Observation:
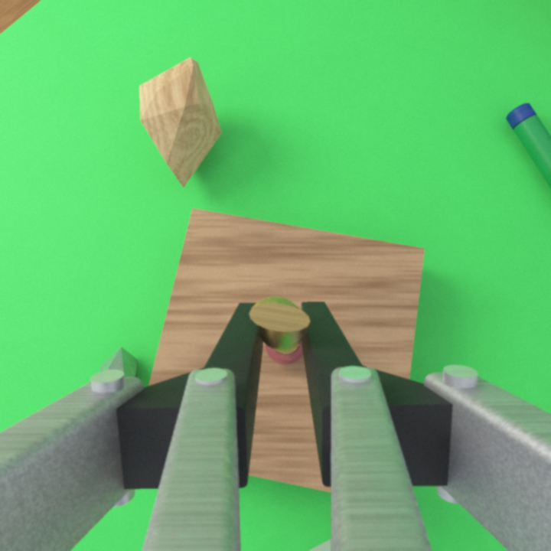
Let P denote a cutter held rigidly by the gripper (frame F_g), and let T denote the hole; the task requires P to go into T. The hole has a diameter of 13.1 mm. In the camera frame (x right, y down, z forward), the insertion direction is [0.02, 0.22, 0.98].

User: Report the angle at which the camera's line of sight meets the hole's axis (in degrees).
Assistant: 3.8
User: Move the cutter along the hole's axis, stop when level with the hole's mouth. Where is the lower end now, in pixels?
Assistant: [285, 342]
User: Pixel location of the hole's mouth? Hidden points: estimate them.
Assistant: [285, 340]
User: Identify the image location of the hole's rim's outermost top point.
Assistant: [285, 326]
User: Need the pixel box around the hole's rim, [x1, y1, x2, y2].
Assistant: [271, 326, 299, 354]
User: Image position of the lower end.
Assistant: [286, 341]
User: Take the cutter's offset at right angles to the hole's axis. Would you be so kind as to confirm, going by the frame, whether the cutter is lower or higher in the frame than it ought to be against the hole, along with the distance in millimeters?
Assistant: Lower, 0.9 mm
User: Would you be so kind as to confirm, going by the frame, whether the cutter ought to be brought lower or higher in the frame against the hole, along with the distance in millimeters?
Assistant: Higher, 0.9 mm
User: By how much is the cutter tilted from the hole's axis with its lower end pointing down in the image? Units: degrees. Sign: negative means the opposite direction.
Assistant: -1.4
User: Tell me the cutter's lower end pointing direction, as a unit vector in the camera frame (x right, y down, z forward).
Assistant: [0.04, 0.19, 0.98]
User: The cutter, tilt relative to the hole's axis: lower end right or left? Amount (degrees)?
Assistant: 1.0° right
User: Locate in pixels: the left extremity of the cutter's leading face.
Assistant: [276, 341]
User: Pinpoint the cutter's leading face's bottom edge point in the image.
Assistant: [286, 351]
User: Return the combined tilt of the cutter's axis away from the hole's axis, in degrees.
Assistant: 1.7
